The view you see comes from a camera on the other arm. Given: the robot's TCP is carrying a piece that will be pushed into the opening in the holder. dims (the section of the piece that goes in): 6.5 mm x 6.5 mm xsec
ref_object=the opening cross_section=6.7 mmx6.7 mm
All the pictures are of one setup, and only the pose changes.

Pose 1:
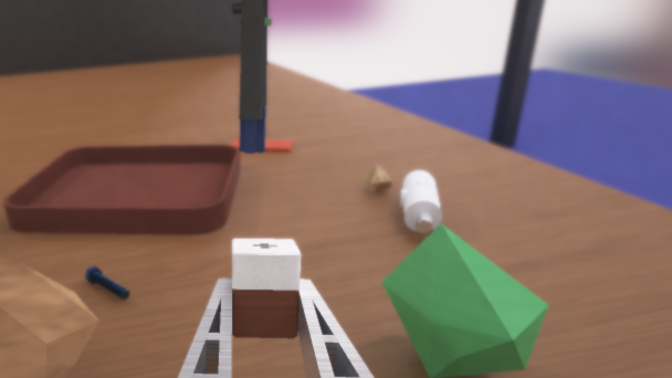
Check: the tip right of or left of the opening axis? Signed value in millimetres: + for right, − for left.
-4.0
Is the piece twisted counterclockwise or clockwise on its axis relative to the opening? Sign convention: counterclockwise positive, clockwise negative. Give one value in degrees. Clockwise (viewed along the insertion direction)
-15.5
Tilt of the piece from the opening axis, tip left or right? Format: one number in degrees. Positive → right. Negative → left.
-0.1
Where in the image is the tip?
(252, 151)
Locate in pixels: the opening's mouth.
(264, 245)
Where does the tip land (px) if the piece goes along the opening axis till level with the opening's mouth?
(250, 245)
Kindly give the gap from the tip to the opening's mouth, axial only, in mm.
25.8 mm

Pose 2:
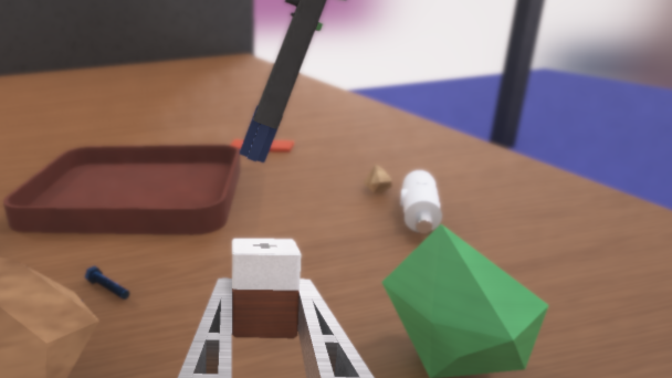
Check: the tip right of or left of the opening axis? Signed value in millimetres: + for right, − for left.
-3.9
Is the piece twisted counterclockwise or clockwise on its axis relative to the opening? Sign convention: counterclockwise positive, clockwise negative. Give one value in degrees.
0.0
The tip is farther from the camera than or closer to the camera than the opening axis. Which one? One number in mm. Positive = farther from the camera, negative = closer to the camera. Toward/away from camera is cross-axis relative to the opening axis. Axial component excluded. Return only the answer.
-14.9
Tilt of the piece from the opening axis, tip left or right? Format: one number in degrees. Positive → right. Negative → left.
-20.1
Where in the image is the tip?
(251, 157)
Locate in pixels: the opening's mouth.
(264, 245)
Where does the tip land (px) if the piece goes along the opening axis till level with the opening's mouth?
(249, 258)
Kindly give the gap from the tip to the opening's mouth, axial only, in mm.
25.2 mm

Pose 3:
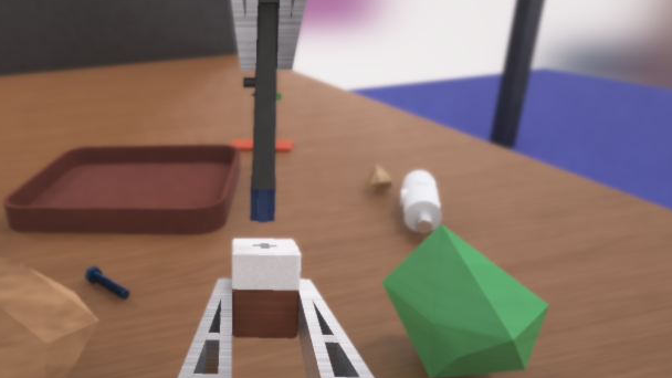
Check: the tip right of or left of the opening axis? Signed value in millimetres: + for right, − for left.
-0.9
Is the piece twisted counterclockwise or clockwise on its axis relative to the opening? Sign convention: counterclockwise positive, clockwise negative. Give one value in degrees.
-0.8
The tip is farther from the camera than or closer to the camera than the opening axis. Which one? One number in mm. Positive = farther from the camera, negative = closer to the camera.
-3.5
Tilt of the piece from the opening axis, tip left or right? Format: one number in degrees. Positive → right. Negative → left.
0.0
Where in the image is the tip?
(262, 220)
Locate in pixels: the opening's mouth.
(264, 245)
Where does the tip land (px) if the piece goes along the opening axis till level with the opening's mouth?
(261, 248)
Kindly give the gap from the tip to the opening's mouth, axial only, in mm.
7.8 mm

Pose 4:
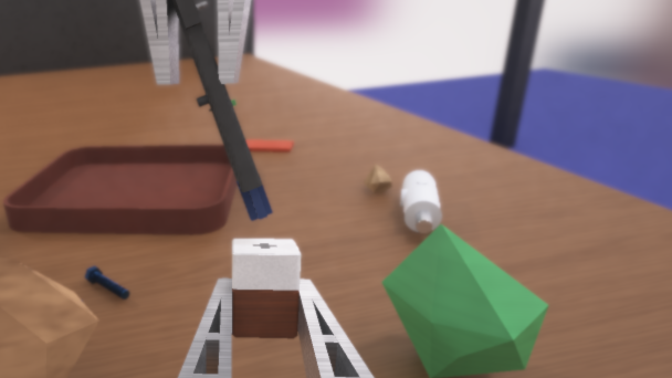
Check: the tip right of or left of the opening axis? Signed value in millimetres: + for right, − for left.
-1.1
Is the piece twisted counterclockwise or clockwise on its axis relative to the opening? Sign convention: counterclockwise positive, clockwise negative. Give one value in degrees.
6.7
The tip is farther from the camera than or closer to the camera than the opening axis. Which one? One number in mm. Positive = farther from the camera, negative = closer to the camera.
4.2
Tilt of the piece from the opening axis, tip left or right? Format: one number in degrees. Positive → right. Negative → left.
20.9
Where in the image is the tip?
(261, 216)
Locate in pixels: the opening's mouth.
(264, 245)
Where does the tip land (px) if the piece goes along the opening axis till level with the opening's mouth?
(261, 242)
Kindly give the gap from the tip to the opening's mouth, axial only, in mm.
7.4 mm

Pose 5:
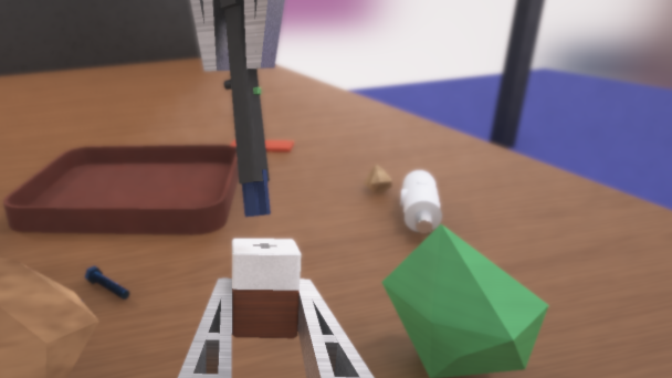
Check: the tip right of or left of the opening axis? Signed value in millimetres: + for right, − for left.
-2.1
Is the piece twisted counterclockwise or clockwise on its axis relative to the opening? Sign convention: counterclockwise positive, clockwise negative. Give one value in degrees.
-26.9
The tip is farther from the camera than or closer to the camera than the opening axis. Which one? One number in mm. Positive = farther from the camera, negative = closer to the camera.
-5.1
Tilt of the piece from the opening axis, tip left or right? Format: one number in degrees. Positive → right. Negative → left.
6.9
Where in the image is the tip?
(257, 215)
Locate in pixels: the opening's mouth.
(264, 245)
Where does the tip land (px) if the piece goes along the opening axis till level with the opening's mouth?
(257, 249)
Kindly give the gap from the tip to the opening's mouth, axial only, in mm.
9.3 mm
